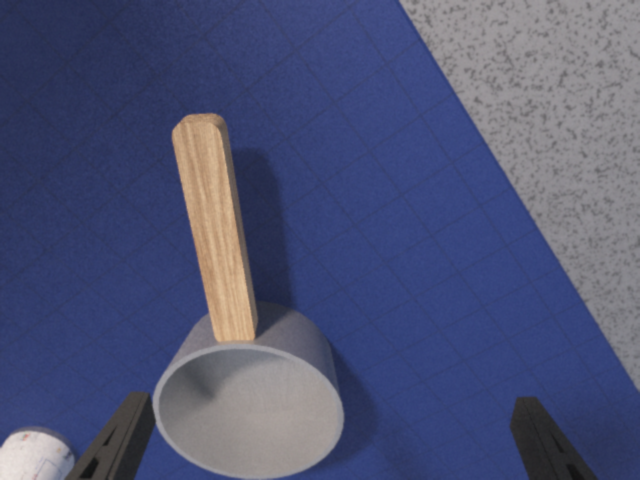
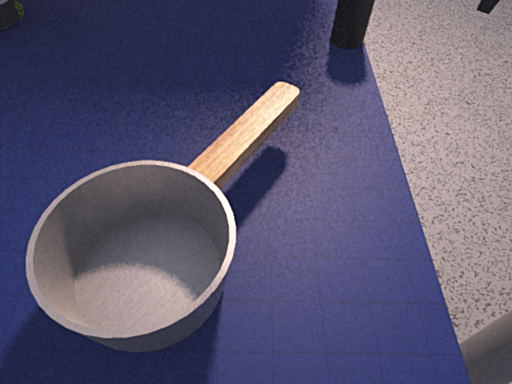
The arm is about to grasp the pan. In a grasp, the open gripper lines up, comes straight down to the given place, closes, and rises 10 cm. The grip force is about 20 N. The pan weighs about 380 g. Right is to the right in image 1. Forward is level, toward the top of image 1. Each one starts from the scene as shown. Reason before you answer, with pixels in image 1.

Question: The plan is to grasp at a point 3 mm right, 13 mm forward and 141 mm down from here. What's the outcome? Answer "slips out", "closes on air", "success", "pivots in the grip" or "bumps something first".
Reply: Open fingertips: (242, 175) and (437, 174)
Their height above the table: 22 mm
Way in: a finger hits the pan at (229, 182).
Answer: bumps something first

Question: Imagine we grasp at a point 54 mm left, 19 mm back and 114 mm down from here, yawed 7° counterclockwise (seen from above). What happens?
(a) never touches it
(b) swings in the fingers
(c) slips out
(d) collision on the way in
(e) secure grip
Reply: Open fingertips: (126, 264) and (320, 243)
Their height above the table: 49 mm
Way in: clear.
Between the pads: nothing. They close 4 mm short of it.
Answer: a
